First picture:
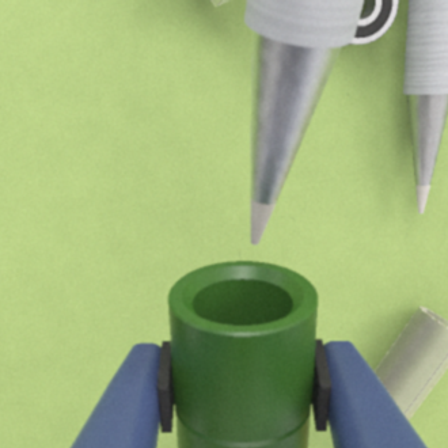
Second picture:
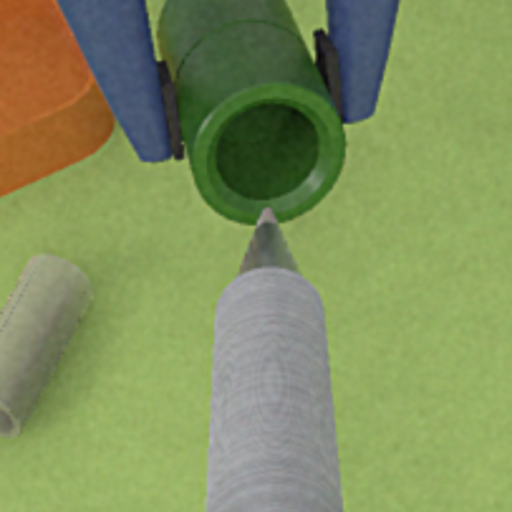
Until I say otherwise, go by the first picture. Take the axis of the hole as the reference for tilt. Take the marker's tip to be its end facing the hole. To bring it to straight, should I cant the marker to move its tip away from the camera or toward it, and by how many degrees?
Tip toward the camera, 9.1°
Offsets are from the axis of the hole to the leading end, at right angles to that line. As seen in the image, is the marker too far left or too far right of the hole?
Too far right
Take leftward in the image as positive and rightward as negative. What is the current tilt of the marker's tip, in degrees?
9.2°
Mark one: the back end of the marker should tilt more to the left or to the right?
left
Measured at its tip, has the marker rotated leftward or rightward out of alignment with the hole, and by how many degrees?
Leftward, 9.2°
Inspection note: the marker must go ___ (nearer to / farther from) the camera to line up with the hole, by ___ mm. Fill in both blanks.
Nearer to, 6.1 mm
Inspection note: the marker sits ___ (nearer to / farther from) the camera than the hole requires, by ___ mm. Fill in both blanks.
Farther from, 6.1 mm
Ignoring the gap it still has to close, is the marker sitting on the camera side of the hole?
No
